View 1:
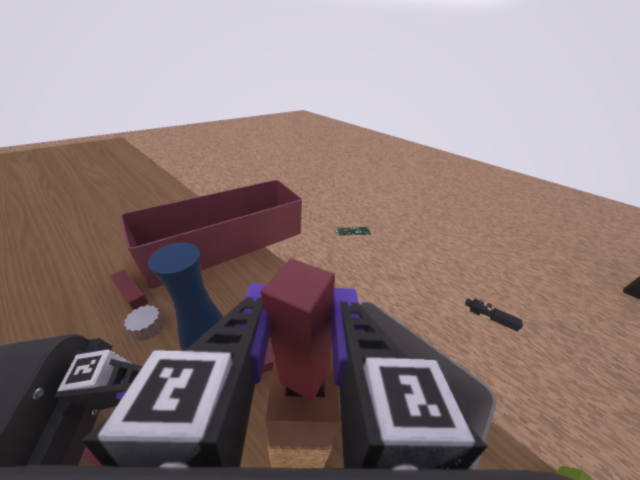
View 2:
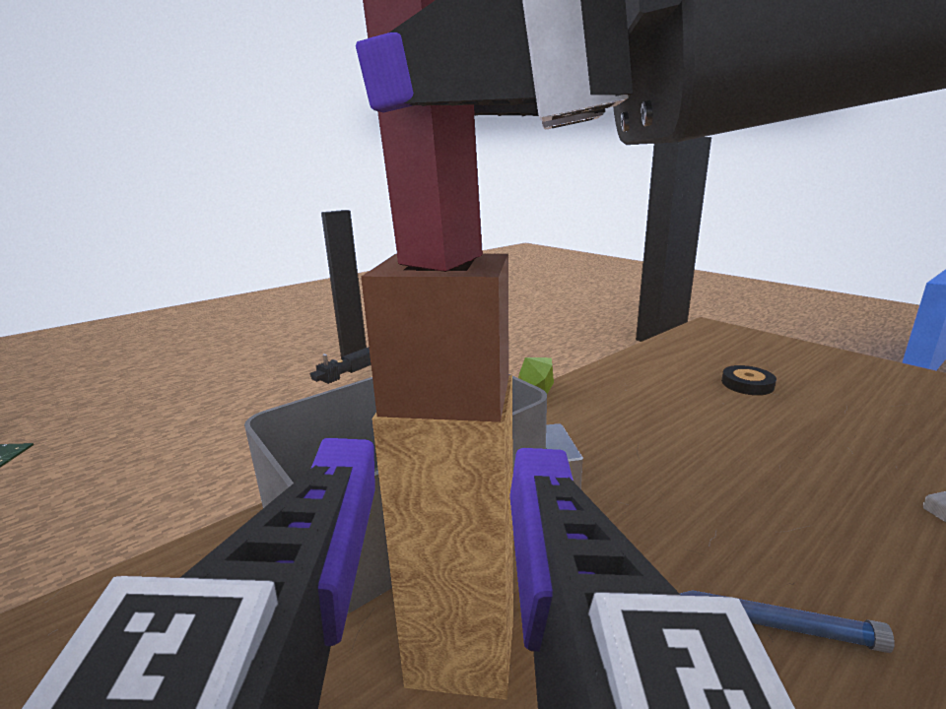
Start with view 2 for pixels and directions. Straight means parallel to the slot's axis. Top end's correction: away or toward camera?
away

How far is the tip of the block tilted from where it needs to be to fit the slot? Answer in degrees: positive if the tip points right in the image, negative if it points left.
+2°
